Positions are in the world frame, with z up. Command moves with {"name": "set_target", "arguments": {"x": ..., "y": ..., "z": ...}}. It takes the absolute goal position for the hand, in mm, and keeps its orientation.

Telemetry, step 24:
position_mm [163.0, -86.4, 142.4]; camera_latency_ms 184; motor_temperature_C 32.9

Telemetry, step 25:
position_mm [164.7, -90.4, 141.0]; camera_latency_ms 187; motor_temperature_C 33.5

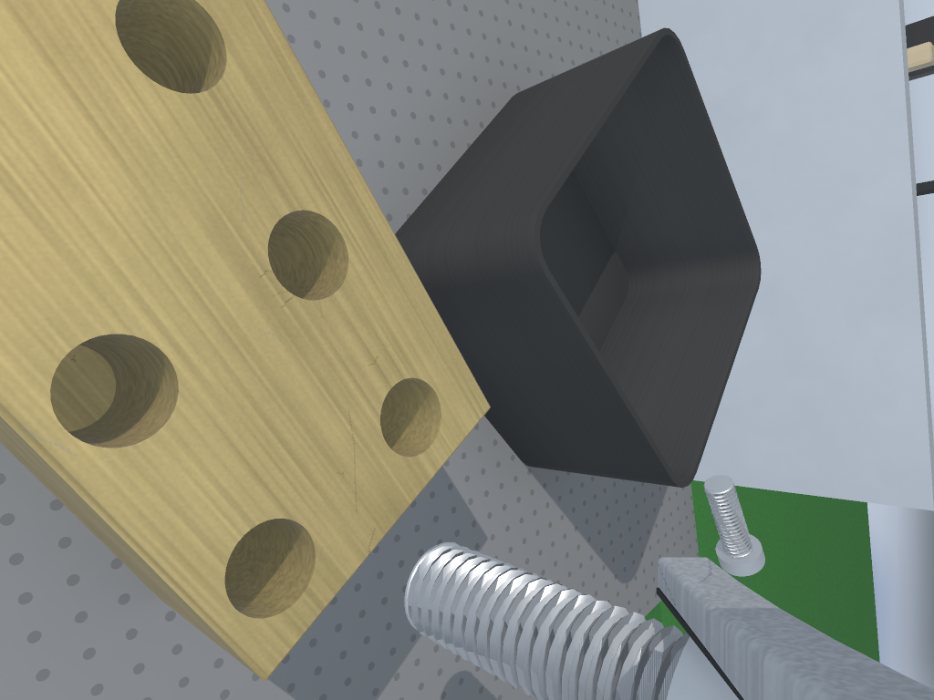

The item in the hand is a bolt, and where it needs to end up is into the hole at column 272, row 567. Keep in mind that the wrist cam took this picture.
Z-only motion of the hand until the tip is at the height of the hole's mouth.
{"name": "set_target", "arguments": {"x": 164.7, "y": -90.4, "z": 120.7}}
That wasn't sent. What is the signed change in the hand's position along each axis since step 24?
[1.7, -4.0, -1.4]
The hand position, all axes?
[164.7, -90.4, 141.0]
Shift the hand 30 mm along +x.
{"name": "set_target", "arguments": {"x": 194.7, "y": -90.4, "z": 141.0}}
